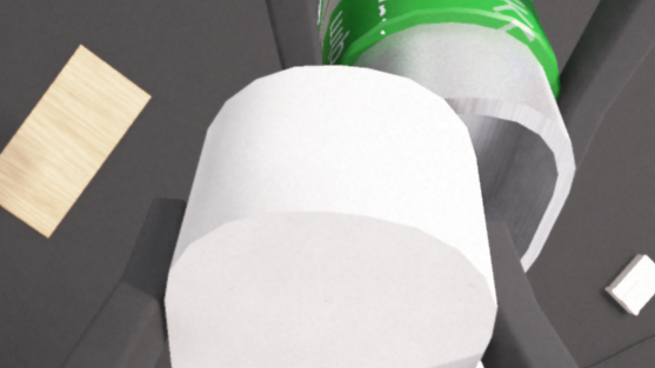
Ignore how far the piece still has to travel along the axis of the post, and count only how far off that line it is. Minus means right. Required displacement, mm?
-21 mm
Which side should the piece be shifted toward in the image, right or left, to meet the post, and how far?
Right, 21 mm
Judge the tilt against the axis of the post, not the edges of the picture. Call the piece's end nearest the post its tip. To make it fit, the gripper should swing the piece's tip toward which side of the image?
Left
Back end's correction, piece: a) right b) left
a
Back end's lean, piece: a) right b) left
b
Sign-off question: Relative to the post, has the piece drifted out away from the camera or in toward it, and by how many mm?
In toward the camera, 8 mm
